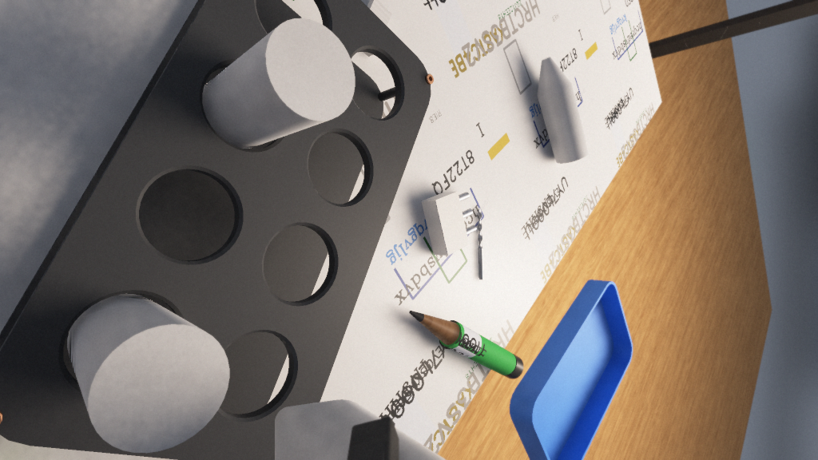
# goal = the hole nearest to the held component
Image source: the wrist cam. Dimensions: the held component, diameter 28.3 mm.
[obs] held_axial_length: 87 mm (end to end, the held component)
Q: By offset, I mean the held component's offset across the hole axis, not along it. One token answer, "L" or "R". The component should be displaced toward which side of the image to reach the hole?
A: R
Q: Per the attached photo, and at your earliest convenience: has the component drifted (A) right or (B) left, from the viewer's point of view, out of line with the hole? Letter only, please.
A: B
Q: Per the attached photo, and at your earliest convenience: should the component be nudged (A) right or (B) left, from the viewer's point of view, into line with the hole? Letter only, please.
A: A
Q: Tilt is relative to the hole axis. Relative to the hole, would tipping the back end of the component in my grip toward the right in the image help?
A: Yes
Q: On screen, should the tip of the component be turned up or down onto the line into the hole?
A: down
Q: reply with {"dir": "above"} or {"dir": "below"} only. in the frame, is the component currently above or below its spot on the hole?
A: {"dir": "below"}
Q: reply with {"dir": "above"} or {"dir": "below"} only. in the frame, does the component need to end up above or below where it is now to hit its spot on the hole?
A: {"dir": "above"}
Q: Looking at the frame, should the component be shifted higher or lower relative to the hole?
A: Higher
